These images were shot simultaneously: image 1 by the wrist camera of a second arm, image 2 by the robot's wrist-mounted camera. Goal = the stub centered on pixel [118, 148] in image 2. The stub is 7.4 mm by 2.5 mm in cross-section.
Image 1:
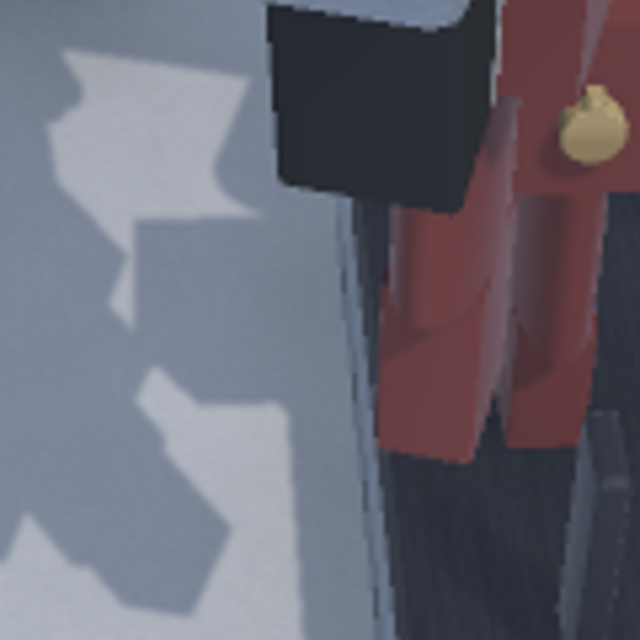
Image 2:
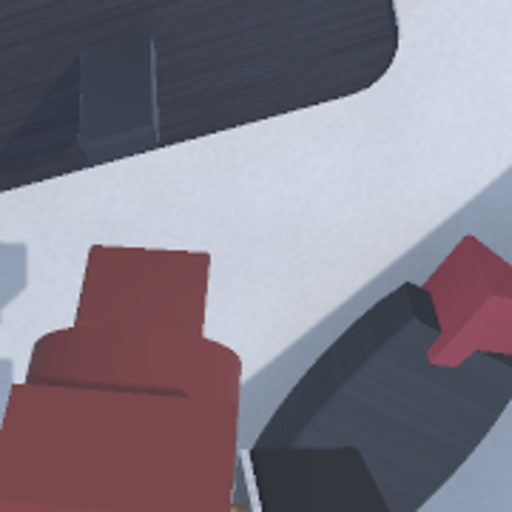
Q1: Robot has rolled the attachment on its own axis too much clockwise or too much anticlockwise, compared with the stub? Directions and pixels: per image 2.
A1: clockwise
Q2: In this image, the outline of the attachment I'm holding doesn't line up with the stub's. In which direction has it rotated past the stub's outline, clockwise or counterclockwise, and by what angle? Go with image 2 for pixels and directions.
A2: Clockwise, 18°.
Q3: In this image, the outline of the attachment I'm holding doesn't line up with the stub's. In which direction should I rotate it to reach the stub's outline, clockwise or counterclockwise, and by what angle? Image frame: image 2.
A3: Counterclockwise, 18°.
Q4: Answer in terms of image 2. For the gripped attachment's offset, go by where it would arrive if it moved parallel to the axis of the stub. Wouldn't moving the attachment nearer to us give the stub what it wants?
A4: Yes
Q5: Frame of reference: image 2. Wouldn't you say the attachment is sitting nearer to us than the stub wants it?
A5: No
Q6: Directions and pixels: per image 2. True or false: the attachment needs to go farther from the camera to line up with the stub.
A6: False
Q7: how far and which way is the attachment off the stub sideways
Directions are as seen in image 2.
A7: 3 mm right
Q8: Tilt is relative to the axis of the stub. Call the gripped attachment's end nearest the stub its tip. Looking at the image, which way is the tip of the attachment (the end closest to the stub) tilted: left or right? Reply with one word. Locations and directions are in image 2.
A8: right
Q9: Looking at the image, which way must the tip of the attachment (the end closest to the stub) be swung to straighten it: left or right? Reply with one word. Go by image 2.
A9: left
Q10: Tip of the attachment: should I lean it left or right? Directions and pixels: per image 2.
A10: Left.
